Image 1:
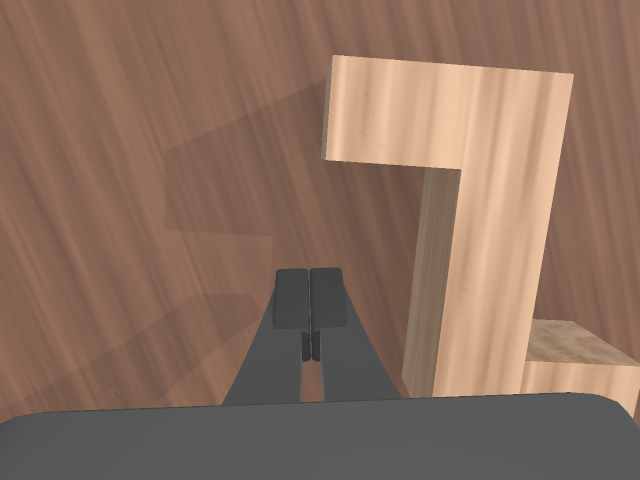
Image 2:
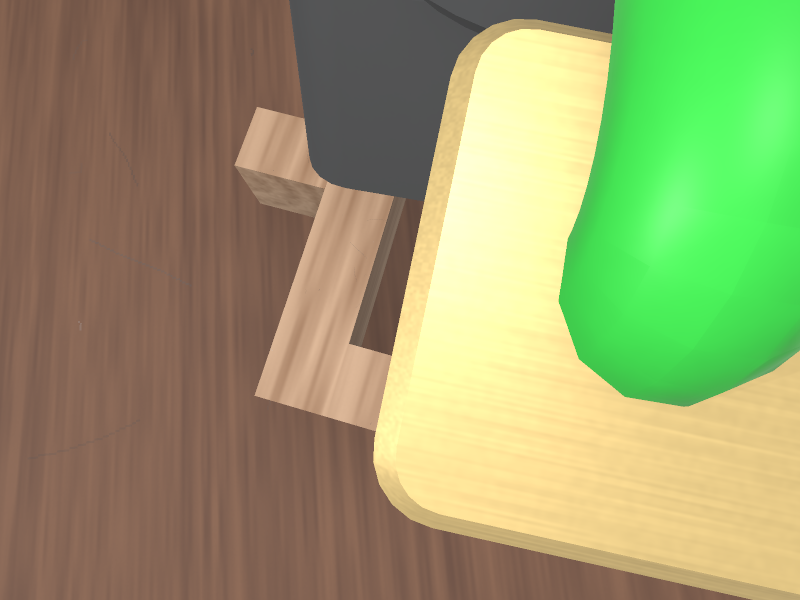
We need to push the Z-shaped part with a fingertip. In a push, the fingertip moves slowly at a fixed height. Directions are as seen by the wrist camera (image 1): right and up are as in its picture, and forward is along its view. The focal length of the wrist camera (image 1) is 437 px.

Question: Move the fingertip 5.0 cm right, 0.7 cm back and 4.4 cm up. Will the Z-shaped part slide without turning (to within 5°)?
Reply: No

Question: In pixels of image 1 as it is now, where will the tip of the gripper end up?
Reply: [500, 116]
